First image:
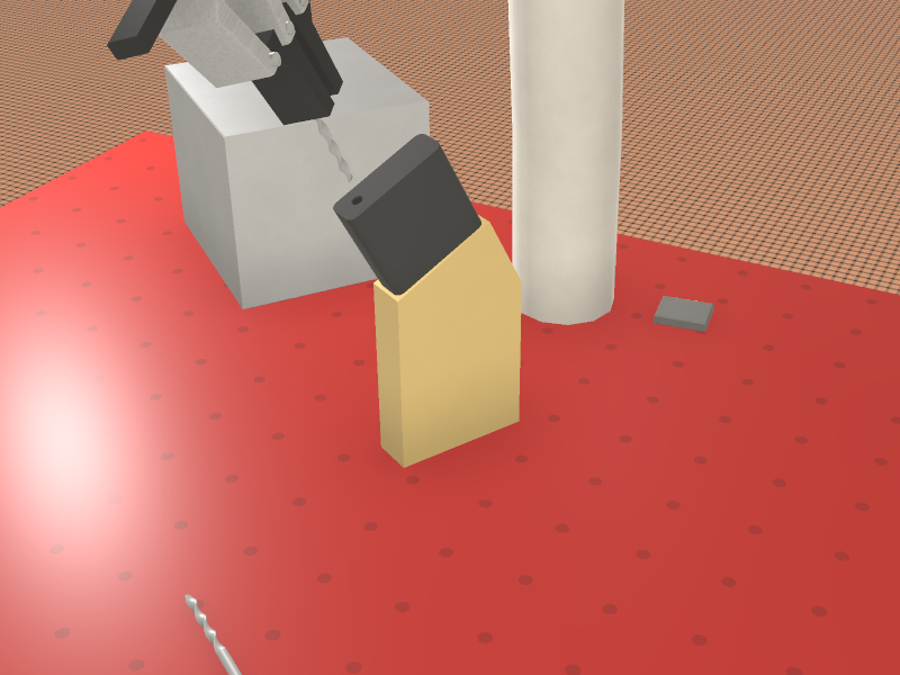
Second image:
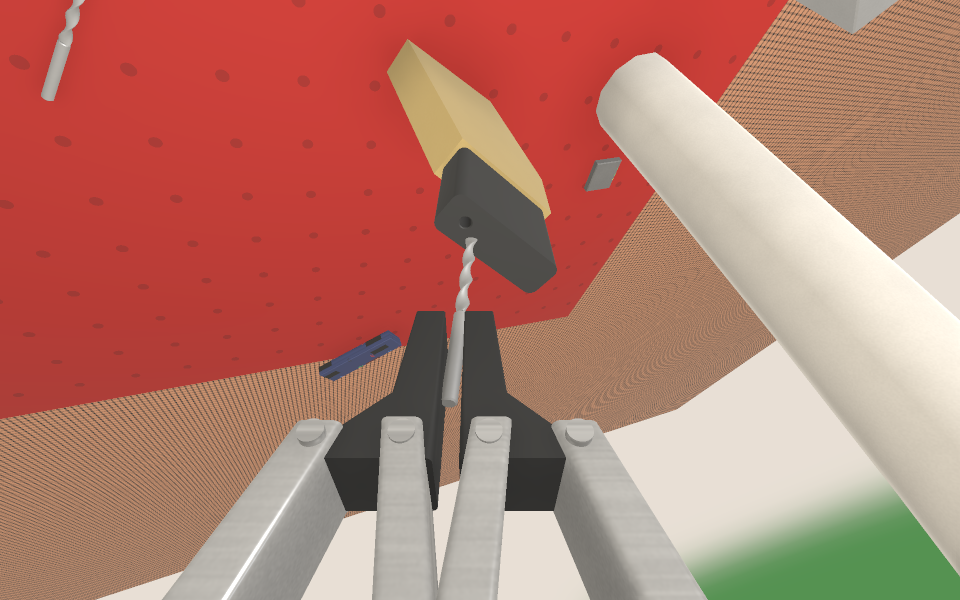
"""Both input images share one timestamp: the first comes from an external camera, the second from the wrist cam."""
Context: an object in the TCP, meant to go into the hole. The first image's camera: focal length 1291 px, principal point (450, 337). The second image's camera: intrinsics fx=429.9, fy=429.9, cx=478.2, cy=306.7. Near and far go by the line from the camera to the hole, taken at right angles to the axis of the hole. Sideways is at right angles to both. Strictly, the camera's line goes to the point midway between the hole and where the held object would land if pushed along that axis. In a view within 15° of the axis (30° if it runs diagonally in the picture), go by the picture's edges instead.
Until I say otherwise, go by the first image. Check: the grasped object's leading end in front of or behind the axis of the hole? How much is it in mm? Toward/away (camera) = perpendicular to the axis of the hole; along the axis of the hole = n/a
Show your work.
The first image: leading end at (350, 178), hole at (357, 200)
The second image: leading end at (471, 239), hole at (465, 222)
Let g be the gap along the axis, d the offset away from the first image's camera, and s the offset to the right in the first image
s ≈ 2.0 mm
In the first image it looks 7.8 mm out along the axis: 0.82 g + 0.58 d = 7.8
In the second image it looks 5.0 mm out along the axis: 0.47 g - 0.56 d + 0.68 s = 5.0
Solving: g = 8.9 mm, d = 0.9 mm
Answer: Behind, 0.9 mm
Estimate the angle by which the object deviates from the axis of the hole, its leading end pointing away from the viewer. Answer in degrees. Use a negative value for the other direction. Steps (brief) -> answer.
If it were straight, the object would be seen about 56° from end-on
It's seen about 49° from end-on
Its tail end leans 56 - 49 = 7° toward the viewer, so its leading end points away from the viewer
Answer: +7
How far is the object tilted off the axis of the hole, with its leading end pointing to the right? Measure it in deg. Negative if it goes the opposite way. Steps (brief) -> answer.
Leading end at (350, 178)
20 mm back along its center line: (329, 140)
If it were straight, that would be at (325, 138)
The difference has a component of 2.4 px to the right
At about 2.85 px/mm, that's 2.4 / 2.85 = 0.8 mm
Its tail end leans asin(0.8 / 20) = 2° that way, so its leading end points to the left
Answer: -2
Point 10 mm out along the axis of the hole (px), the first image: (344, 180)
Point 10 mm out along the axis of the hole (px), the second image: (464, 238)
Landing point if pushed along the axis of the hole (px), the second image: (471, 225)
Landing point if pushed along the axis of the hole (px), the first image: (360, 195)
